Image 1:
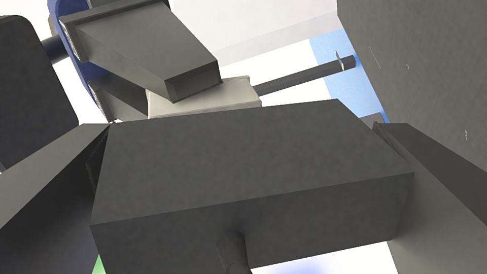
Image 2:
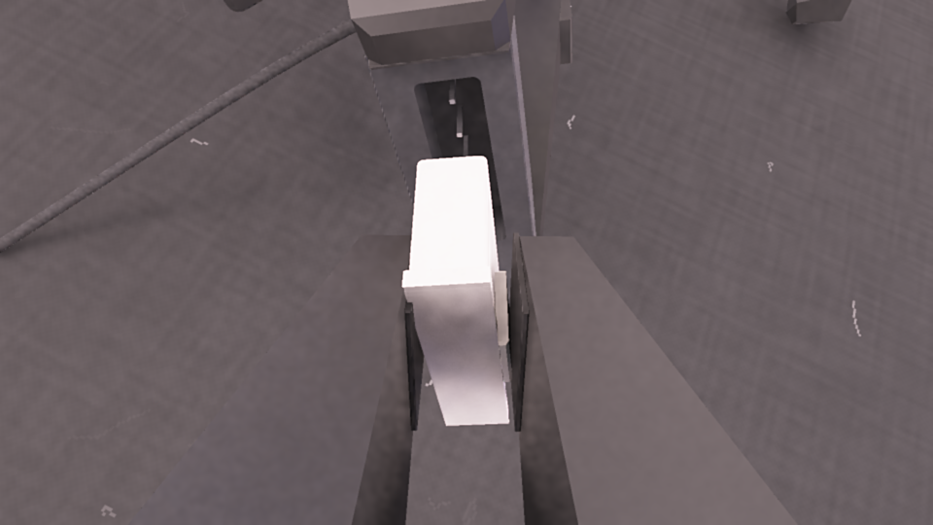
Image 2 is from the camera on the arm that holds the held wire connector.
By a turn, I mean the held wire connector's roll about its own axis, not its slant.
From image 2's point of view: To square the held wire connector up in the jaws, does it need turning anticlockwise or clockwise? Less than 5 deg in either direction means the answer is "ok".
Clockwise

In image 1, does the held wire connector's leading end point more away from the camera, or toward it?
Toward

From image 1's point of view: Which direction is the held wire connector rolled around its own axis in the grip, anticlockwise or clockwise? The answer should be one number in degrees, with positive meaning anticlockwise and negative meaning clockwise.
-6

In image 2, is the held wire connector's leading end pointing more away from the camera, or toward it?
Away
